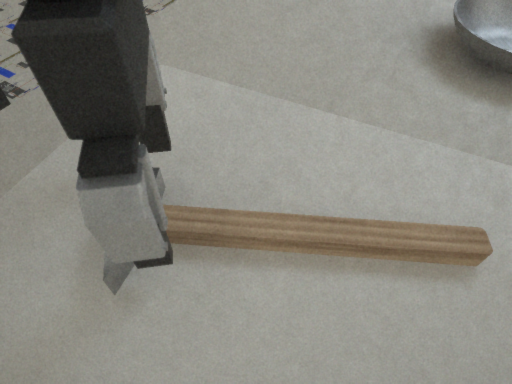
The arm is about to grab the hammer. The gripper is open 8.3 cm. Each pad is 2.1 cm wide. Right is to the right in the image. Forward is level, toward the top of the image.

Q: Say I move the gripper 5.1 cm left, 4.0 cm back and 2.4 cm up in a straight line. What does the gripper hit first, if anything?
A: Nothing
